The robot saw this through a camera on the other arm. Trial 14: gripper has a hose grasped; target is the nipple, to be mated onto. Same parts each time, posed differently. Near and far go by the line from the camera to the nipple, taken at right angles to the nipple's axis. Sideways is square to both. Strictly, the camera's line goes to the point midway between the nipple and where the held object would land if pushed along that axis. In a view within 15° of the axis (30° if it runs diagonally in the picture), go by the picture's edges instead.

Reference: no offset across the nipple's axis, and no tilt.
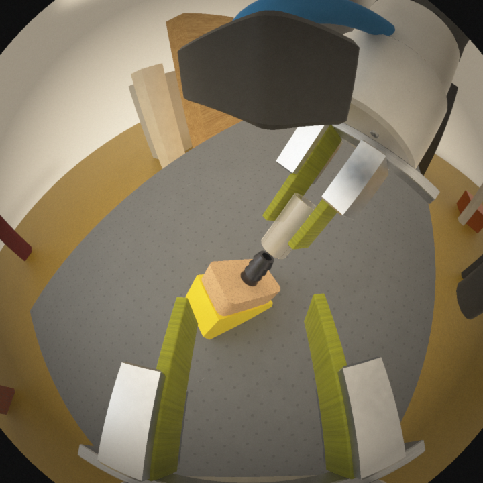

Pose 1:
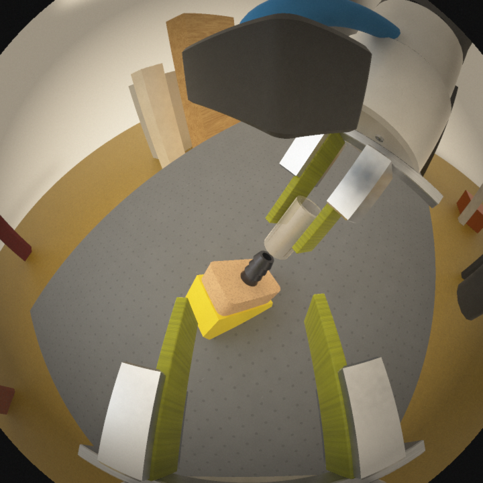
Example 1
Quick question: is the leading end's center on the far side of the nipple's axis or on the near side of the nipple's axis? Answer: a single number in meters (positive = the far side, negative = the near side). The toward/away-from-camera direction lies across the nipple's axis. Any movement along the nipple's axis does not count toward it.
0.0032
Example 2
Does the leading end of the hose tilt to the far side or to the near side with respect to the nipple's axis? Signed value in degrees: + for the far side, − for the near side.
11
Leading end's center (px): (276, 248)
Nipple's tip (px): (266, 256)
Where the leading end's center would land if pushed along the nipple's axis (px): (269, 256)
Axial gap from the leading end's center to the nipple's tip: 0.0092 m

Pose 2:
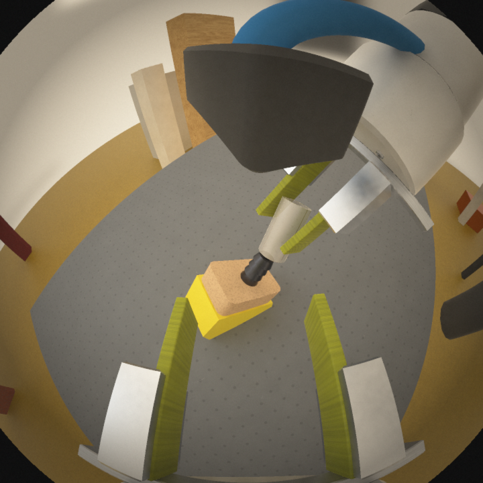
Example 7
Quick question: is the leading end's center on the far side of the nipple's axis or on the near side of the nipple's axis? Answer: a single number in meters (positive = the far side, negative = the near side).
-0.0003
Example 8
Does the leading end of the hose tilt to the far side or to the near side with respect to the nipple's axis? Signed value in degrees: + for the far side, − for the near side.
-4
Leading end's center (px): (272, 254)
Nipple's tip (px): (266, 256)
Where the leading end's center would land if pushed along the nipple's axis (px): (268, 258)
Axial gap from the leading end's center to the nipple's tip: 0.0045 m

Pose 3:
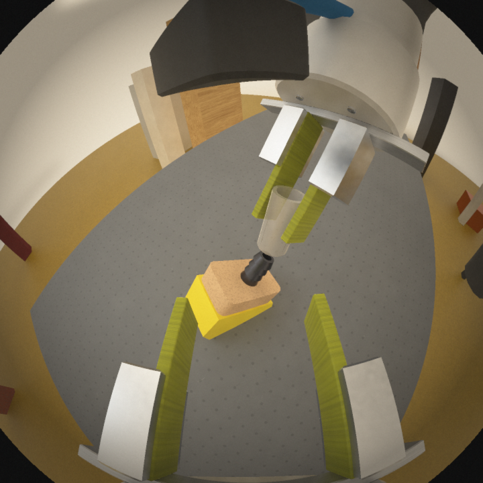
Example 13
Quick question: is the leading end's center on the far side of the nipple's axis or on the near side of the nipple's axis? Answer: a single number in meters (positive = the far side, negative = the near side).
-0.0036
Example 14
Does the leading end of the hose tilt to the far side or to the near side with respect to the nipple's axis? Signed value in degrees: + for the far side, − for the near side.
14
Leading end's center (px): (272, 246)
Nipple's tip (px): (266, 256)
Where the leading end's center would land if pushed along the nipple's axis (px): (263, 256)
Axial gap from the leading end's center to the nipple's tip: 0.0114 m

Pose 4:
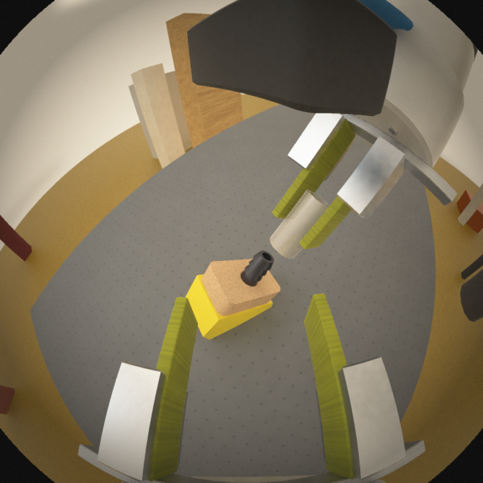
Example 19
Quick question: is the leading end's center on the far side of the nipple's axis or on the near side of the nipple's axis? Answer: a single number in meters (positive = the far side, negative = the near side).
-0.0036
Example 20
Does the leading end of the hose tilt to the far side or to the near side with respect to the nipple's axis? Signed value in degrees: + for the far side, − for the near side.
1
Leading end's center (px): (282, 247)
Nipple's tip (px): (266, 256)
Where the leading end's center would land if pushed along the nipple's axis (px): (270, 262)
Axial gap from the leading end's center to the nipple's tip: 0.0159 m

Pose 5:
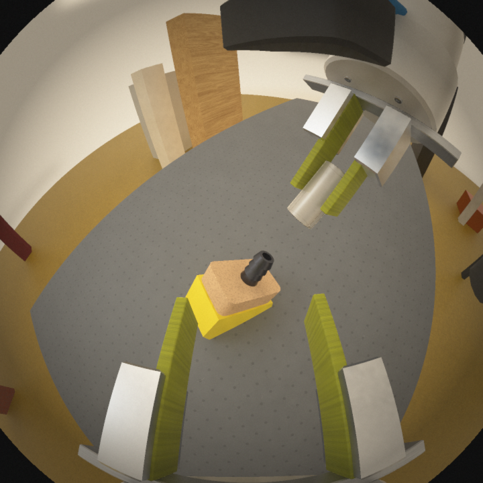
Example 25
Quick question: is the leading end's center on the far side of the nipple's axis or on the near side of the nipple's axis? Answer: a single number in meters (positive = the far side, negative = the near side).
0.0027
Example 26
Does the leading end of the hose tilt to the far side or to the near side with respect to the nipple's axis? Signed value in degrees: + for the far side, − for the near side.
-6
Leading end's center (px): (299, 218)
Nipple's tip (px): (266, 256)
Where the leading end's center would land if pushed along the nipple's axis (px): (269, 256)
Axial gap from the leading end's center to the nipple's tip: 0.0382 m
